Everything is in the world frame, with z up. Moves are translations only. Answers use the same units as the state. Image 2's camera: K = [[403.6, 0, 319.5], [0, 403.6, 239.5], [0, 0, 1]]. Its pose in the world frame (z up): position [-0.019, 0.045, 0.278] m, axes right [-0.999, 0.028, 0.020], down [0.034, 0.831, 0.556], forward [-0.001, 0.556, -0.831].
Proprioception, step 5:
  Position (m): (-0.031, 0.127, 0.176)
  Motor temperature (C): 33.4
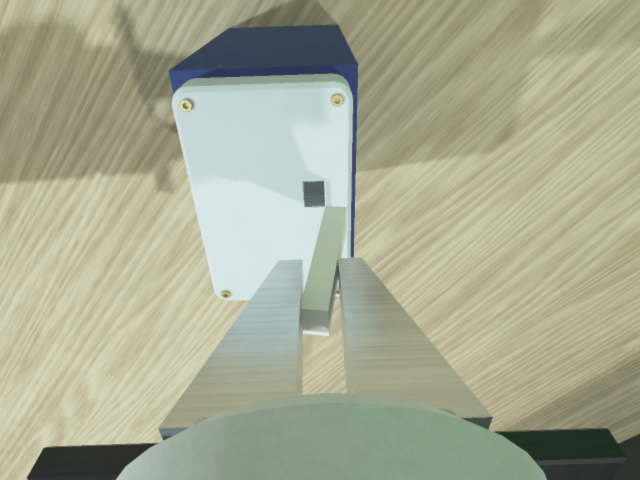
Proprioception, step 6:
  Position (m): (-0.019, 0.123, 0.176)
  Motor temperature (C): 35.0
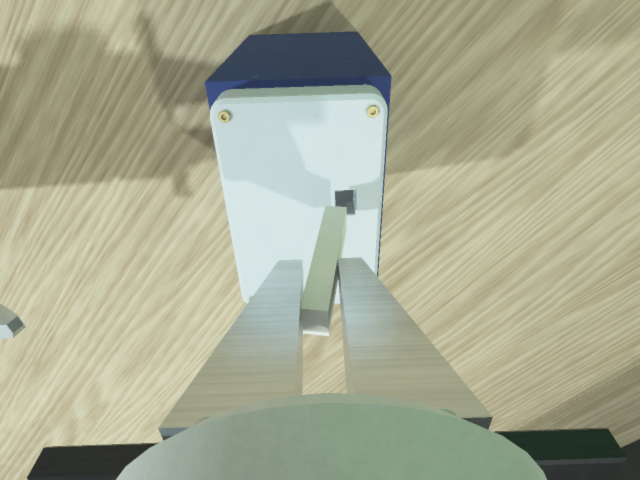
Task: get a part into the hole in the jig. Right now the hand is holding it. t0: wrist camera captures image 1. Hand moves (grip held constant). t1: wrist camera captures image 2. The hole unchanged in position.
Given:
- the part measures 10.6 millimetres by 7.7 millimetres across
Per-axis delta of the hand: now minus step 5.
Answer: (0.012, -0.004, 0.000)
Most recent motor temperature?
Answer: 35.0 C
